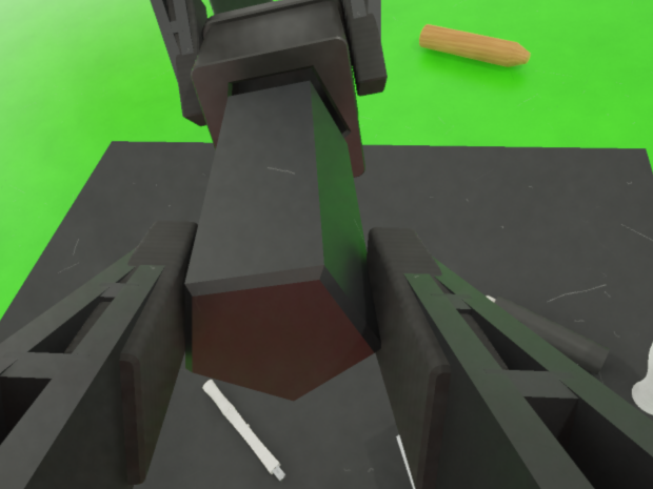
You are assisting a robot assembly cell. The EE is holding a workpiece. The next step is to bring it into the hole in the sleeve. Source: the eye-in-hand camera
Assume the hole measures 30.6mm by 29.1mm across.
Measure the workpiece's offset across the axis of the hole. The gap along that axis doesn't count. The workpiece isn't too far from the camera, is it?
No, it isn't.
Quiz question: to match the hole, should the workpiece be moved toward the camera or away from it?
Away from it
